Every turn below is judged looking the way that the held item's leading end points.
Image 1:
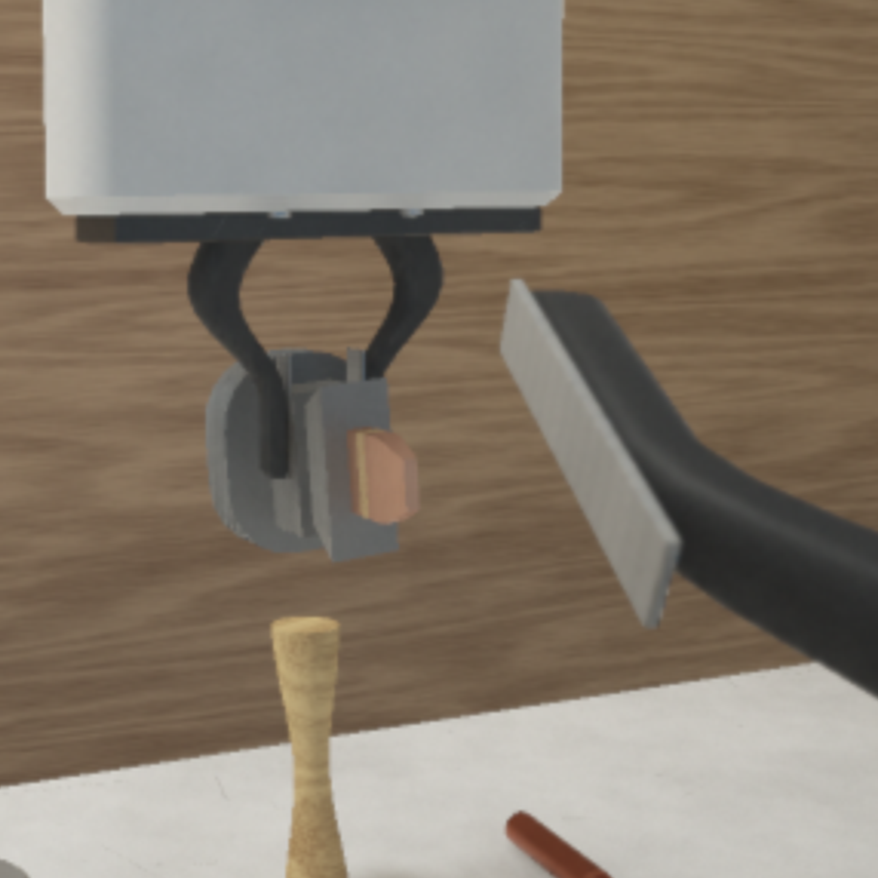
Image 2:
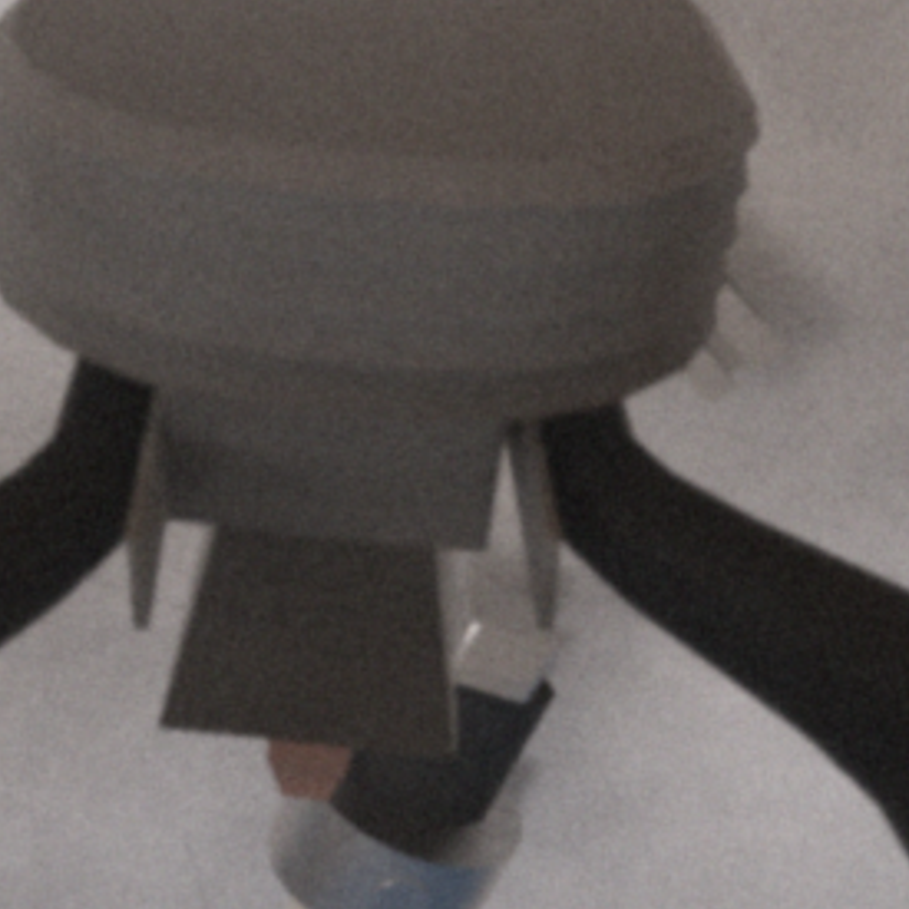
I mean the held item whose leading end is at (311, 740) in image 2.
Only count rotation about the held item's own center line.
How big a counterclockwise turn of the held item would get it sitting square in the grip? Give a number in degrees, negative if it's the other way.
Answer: 4
